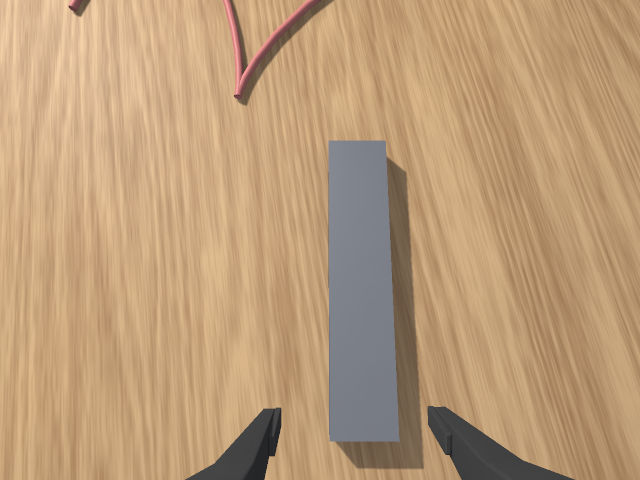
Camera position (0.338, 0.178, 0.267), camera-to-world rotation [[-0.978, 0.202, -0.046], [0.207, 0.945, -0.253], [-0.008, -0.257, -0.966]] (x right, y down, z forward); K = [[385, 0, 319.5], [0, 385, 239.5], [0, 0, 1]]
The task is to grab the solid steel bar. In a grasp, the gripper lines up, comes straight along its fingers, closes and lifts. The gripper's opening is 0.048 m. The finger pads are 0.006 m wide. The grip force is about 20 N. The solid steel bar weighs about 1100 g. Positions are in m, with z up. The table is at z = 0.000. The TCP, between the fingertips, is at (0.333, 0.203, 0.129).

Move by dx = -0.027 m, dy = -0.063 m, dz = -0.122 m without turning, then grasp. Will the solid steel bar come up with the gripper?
Yes.

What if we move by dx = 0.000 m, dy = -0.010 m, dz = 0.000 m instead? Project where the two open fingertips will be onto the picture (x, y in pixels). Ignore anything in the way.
(276, 385) and (419, 383)

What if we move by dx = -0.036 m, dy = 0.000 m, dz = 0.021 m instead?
(397, 402) and (568, 400)
